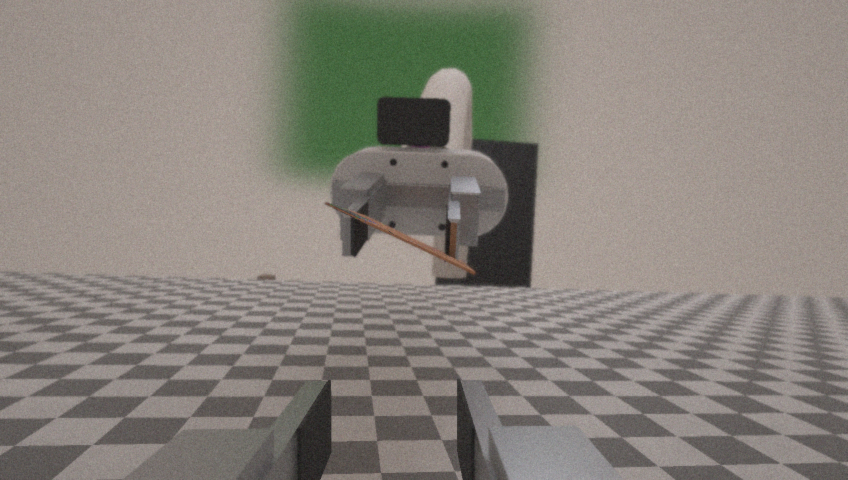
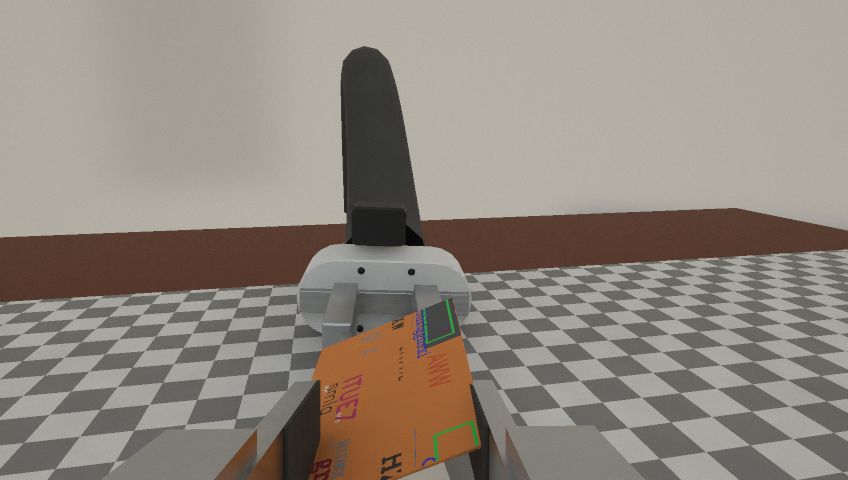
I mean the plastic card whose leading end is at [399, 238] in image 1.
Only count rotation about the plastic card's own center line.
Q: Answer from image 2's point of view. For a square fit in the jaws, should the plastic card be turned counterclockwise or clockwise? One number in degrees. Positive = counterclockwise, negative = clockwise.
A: -22.4

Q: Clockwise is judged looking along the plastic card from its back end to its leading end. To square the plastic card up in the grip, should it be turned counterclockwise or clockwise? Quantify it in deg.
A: clockwise, 22.4°

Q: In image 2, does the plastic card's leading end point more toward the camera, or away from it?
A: away

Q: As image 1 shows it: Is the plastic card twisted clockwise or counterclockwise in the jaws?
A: clockwise
